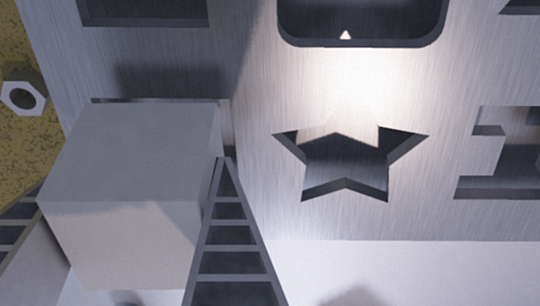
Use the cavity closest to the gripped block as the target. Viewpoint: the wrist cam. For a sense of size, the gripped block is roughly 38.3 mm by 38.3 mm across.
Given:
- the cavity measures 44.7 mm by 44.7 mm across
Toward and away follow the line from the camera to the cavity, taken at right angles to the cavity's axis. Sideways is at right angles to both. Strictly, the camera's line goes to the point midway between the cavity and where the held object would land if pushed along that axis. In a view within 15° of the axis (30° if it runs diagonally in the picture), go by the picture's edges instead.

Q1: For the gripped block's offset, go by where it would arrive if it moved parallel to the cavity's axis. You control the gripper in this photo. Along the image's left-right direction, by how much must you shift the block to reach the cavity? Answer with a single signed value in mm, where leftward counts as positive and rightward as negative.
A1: -2.8 mm

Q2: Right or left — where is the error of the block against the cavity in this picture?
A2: Left

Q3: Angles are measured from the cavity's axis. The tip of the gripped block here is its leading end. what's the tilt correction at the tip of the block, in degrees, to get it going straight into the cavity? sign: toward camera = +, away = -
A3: -3°

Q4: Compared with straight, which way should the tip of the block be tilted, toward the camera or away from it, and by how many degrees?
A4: Away from the camera, 3°

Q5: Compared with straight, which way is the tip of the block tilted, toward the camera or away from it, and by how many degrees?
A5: Toward the camera, 3°

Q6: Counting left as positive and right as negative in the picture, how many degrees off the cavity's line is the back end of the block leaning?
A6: -2°

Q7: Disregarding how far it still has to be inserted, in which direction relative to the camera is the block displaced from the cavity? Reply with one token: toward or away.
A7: toward
